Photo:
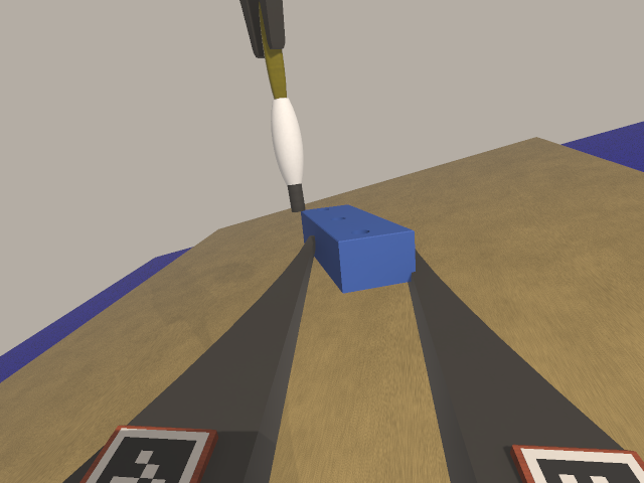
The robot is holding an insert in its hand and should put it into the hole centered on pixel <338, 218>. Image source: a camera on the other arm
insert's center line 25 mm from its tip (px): (287,141)
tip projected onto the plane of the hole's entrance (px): (300,225)
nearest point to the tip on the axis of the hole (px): (336,205)
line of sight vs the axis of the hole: 80 degrees
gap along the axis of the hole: 5.3 mm
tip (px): (298,211)
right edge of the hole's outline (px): (345,218)
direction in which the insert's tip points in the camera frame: [0.15, 0.96, 0.22]

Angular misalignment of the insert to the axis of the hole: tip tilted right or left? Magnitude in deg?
3 degrees right
